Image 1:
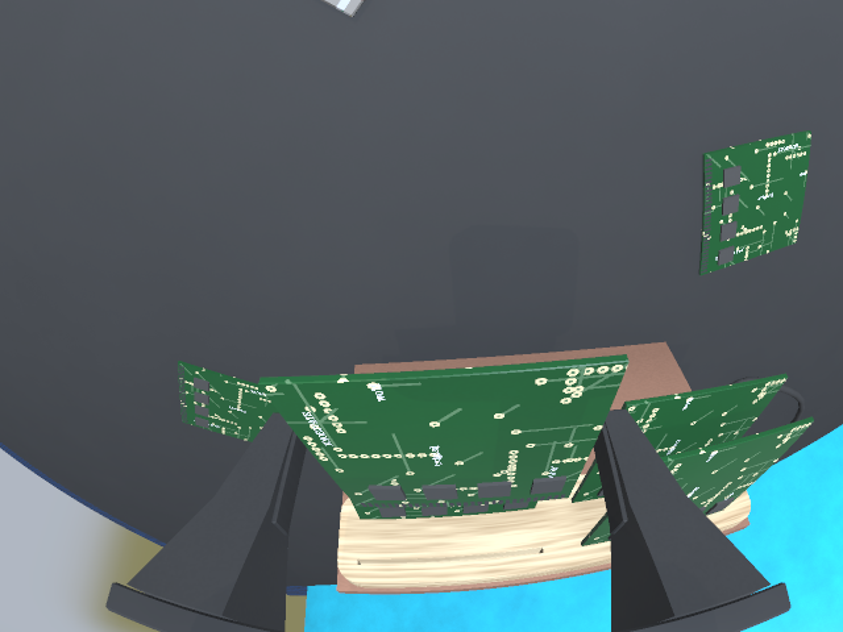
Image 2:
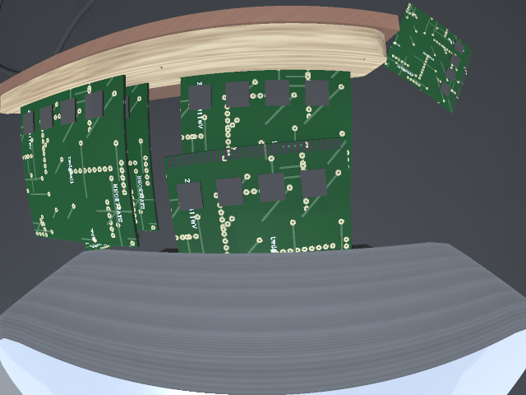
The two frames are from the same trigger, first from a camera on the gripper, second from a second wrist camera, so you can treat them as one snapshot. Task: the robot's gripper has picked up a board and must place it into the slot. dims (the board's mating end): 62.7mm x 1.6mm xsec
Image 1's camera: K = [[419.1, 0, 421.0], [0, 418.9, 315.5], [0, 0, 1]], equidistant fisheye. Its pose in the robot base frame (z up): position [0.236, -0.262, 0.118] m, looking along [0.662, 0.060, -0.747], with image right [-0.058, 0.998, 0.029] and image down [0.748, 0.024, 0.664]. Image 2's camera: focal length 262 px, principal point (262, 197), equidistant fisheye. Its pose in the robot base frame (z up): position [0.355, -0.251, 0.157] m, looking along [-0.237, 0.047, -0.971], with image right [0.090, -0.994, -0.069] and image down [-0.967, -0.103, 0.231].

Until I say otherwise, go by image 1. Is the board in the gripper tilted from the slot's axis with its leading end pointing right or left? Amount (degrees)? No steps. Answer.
Right, 4.5 degrees
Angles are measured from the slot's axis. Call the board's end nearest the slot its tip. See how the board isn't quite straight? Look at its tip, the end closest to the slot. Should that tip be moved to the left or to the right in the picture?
Left
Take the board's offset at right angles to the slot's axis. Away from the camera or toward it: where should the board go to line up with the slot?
Toward it
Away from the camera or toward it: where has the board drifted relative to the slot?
Away from it
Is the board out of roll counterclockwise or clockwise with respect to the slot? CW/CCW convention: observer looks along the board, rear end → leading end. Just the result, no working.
Clockwise
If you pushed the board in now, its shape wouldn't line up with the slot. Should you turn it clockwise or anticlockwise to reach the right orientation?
Turn it anticlockwise.
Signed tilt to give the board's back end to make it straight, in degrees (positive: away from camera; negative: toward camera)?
+4.8°
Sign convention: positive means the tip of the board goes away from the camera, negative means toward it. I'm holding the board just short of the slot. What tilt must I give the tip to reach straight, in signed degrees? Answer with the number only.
-4.8
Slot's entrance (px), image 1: (450, 559)
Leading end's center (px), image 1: (461, 503)
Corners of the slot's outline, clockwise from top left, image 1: (359, 559), (541, 547), (541, 553), (359, 564)
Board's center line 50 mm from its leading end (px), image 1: (446, 423)
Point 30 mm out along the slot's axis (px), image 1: (451, 532)
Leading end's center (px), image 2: (253, 144)
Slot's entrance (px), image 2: (259, 56)
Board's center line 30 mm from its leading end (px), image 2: (262, 232)
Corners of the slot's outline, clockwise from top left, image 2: (160, 66), (363, 58), (361, 60), (163, 68)
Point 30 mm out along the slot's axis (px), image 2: (262, 156)
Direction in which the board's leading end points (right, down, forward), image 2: [-0.10, -0.98, -0.15]
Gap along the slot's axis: 26.9 mm
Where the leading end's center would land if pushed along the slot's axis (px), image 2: (251, 66)
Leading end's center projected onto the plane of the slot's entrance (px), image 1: (459, 532)
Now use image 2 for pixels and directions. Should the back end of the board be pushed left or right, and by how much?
Left, 4.6°
